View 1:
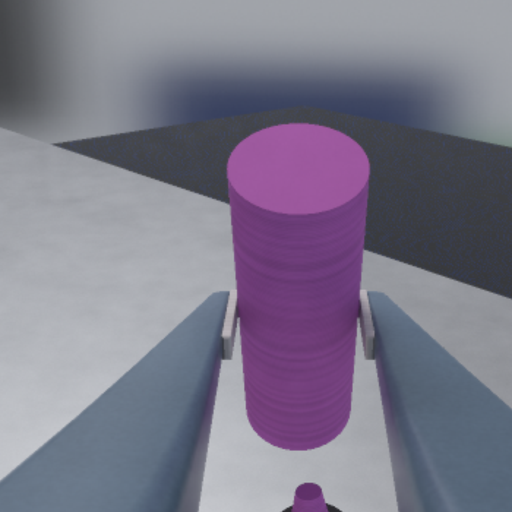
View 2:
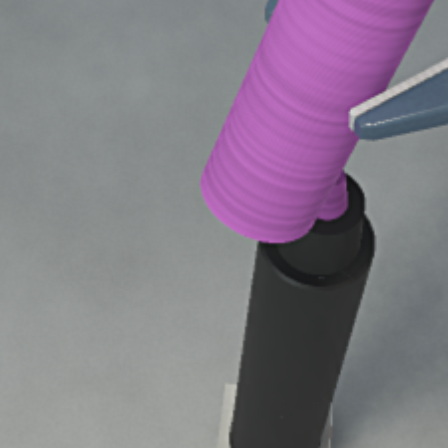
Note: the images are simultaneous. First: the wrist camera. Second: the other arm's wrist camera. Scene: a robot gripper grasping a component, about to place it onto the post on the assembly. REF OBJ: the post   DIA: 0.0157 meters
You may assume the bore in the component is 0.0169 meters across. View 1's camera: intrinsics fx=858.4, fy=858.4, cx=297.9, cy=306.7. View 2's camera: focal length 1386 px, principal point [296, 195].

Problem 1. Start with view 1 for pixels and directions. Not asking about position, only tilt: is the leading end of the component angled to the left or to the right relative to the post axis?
Left

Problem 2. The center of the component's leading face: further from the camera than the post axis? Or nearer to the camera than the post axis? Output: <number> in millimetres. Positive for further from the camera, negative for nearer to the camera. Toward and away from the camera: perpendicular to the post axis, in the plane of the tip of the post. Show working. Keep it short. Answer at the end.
View 1: leading end at [298, 406], post at [308, 491]
View 2: leading end at [258, 197], post at [331, 174]
Let g be the gap along the axis, d the offset away from view 1's camera, and s the offset to the right in view 1
s ≈ -0.9 mm
In view 1 it looks 15.7 mm out along the axis: 0.76 g + 0.65 d = 15.7
In view 2 it looks -6.2 mm out along the axis: 0.56 g - 0.59 d + 0.59 s = -6.2
Solving: g = 6.9 mm, d = 16.1 mm
So: 16.1

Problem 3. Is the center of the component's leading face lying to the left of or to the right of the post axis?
Left

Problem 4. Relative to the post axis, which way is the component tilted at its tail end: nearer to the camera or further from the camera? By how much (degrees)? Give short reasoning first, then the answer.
If it were straight, the component would be seen about 55° from end-on
It's seen about 35° from end-on
Its tail end leans 55 - 35 = 20° nearer to the camera, so its leading end points further from the camera
So: 20° nearer
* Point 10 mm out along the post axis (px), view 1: [305, 446]
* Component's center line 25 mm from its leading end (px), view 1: [298, 320]
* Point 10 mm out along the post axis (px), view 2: [338, 140]
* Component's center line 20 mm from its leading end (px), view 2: [301, 109]
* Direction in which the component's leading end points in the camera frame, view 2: [-0.35, 0.67, 0.65]
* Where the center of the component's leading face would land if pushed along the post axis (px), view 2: [255, 219]
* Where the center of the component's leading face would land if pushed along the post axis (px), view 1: [300, 435]

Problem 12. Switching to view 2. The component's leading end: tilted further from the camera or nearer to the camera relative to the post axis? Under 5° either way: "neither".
Nearer
